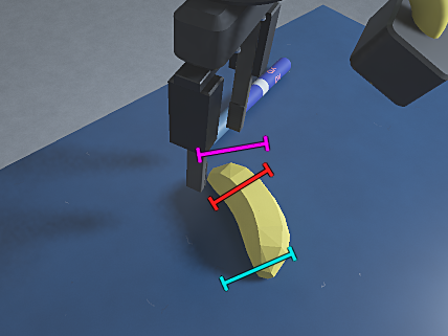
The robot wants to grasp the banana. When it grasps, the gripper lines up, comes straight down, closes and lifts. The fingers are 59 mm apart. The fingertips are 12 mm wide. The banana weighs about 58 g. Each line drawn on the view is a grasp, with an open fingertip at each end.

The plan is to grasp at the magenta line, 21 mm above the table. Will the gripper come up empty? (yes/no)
yes
